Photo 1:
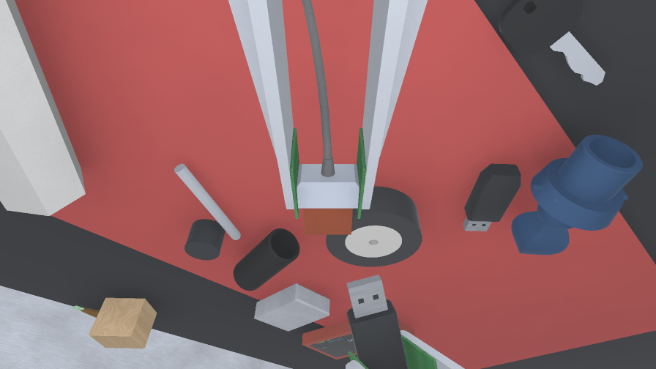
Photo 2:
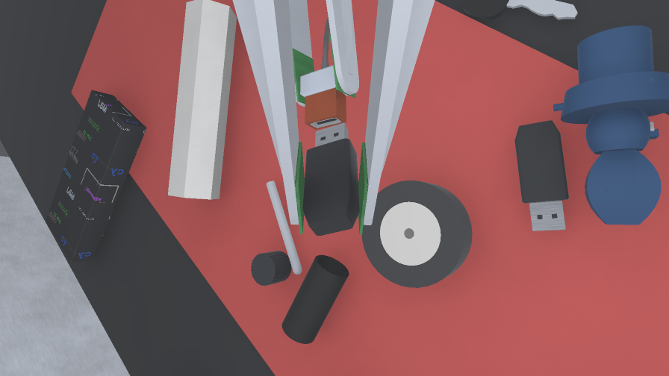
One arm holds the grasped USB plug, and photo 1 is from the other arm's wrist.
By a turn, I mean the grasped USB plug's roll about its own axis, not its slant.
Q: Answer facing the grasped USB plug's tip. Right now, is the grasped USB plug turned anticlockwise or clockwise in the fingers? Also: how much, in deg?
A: 23 degrees clockwise
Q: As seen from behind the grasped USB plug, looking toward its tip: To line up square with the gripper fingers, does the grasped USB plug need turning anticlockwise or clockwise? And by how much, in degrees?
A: 23 degrees clockwise
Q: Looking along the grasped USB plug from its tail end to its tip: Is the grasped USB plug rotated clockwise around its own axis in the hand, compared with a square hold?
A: No
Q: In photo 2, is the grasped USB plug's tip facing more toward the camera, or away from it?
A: Away
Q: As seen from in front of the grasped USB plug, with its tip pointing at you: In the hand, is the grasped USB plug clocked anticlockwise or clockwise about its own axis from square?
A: Clockwise
